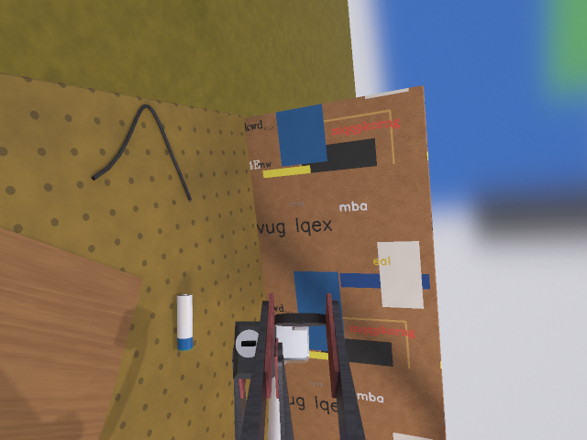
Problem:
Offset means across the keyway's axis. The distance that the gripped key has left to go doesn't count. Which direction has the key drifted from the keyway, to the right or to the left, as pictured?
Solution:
It has drifted to the right.
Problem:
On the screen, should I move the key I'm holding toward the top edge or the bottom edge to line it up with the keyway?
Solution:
bottom
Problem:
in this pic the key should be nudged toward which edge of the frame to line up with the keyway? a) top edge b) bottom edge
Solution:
b
